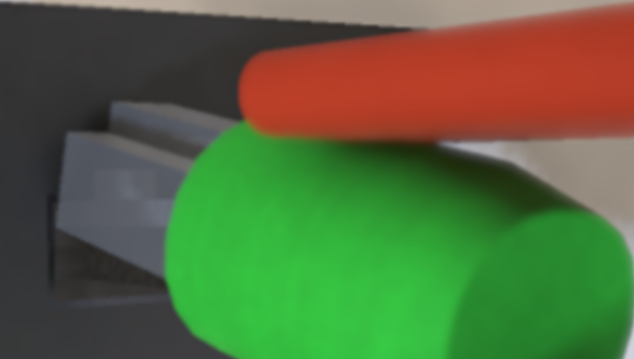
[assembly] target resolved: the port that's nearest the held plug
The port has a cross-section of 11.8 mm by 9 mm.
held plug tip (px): [130, 180]
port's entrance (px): [125, 248]
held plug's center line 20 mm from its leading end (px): [329, 253]

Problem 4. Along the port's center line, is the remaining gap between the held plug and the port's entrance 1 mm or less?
yes
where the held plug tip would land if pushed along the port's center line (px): [123, 180]

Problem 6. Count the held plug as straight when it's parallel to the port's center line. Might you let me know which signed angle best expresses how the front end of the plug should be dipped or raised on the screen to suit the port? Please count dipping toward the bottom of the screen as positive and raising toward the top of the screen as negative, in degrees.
+12°

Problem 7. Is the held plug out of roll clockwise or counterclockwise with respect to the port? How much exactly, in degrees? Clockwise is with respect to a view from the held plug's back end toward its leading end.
1 degree clockwise
